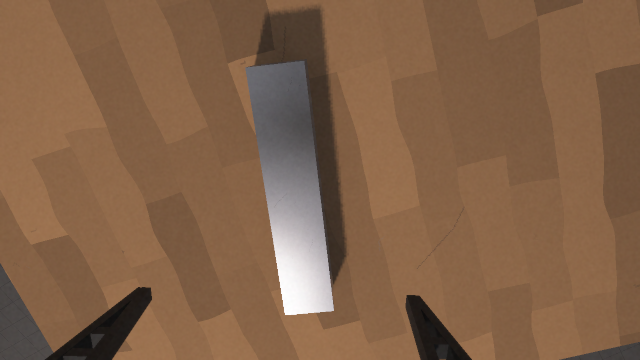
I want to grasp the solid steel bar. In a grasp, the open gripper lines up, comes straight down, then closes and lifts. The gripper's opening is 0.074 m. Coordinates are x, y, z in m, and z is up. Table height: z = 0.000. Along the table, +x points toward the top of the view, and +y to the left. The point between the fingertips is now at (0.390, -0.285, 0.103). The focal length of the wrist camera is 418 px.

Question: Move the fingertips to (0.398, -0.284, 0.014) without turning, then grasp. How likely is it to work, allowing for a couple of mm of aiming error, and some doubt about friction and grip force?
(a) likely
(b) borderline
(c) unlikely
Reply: a

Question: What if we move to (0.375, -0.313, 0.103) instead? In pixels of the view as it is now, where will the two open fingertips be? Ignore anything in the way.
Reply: (252, 338) and (498, 346)
